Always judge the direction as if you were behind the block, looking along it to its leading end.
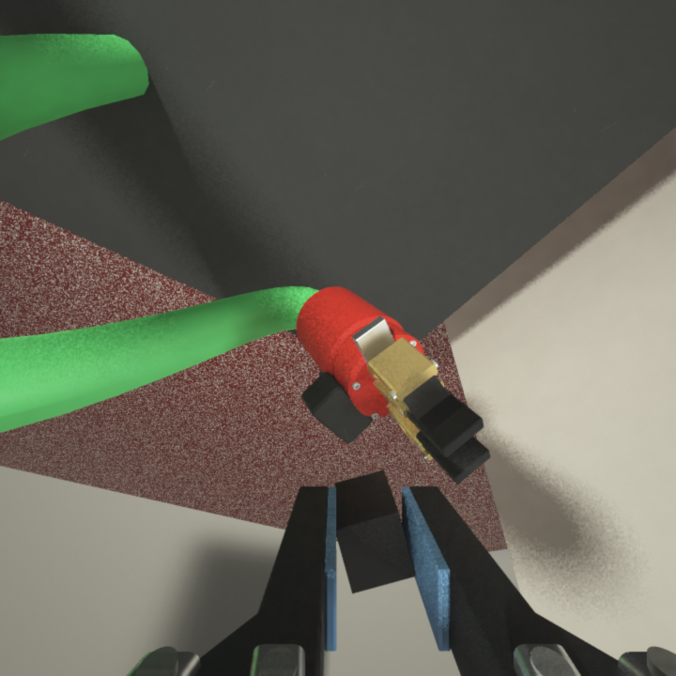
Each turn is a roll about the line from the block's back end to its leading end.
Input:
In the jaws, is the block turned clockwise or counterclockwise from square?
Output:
counterclockwise
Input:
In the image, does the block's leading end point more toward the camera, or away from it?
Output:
away
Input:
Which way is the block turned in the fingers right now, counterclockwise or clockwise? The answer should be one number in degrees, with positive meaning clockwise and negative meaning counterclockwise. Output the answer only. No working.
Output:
-15
